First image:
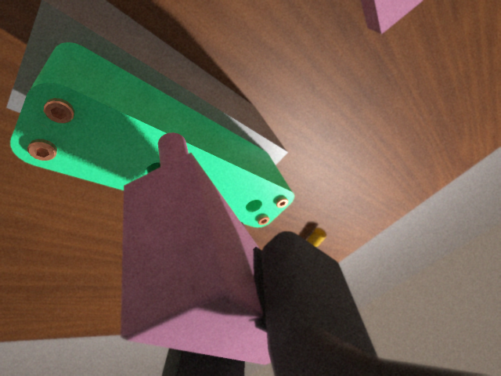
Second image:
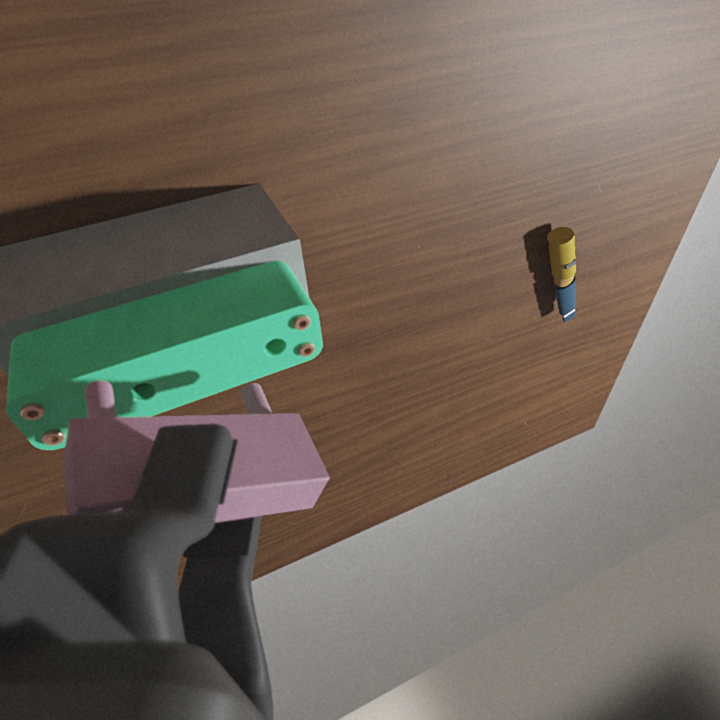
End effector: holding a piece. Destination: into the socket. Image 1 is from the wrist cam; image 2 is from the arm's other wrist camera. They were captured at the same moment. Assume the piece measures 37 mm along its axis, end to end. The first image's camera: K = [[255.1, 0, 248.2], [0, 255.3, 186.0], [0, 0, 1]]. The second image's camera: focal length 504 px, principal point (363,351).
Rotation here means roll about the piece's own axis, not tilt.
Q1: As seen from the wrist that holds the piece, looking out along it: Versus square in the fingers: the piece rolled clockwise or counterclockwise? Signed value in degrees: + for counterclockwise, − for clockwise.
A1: -29

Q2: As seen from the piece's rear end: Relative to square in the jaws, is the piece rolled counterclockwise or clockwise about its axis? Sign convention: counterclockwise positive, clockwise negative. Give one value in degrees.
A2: -29
